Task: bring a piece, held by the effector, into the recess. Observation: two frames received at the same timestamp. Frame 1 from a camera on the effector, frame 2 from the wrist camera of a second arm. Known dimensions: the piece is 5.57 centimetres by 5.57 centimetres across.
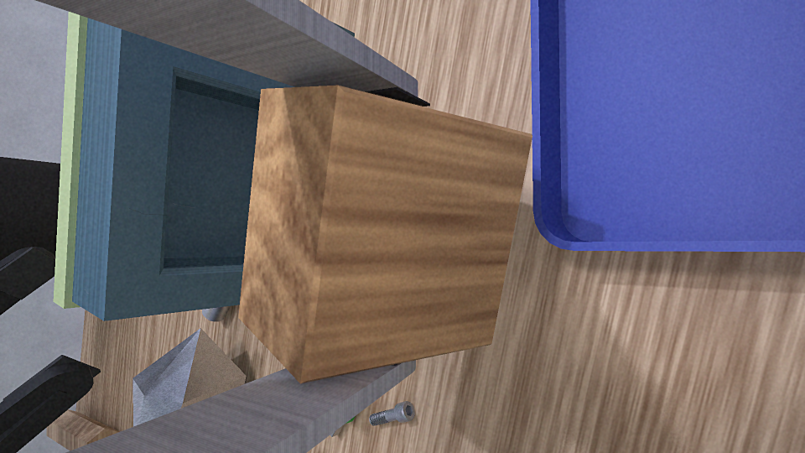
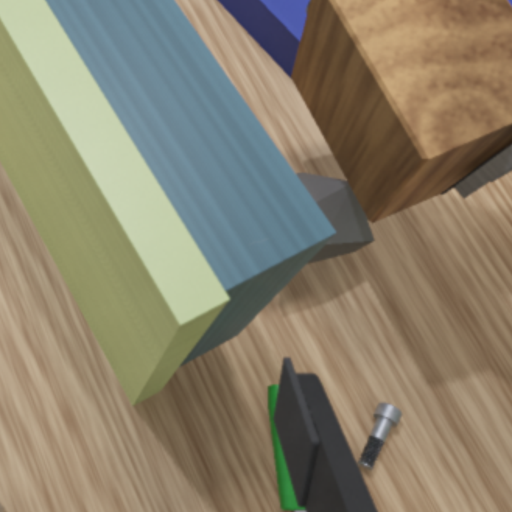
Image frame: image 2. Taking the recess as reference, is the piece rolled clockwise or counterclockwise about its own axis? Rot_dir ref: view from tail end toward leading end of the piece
Counterclockwise
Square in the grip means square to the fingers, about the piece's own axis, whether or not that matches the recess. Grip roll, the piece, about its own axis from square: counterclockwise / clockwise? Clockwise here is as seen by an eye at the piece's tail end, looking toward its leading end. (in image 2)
Clockwise
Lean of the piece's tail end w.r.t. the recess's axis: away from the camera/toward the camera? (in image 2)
Toward
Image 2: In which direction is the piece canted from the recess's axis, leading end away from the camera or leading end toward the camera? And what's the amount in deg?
Away, 14 degrees
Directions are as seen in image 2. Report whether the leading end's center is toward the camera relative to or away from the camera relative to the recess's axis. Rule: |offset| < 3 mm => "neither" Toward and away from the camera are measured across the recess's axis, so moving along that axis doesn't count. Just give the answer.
Toward
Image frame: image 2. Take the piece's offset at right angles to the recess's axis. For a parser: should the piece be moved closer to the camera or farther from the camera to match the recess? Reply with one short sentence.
It should be moved farther from the camera.
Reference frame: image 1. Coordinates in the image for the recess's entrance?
(256, 183)
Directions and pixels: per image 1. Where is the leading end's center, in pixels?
(346, 212)
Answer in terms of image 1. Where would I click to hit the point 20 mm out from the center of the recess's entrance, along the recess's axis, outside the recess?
(293, 186)
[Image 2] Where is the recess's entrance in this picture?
(188, 165)
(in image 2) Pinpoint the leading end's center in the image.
(345, 111)
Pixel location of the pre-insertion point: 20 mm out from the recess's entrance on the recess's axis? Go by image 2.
(249, 136)
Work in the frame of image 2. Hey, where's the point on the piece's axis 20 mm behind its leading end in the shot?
(411, 82)
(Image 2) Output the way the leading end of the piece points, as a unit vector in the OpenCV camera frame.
[-0.92, 0.40, 0.04]
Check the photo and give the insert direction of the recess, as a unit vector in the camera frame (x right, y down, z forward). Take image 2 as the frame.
[-0.88, 0.43, -0.20]
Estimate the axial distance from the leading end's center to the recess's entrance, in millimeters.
47 mm
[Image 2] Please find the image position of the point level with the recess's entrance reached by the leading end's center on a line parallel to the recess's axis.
(201, 180)
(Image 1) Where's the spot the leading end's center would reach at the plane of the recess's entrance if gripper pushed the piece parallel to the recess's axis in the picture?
(249, 200)
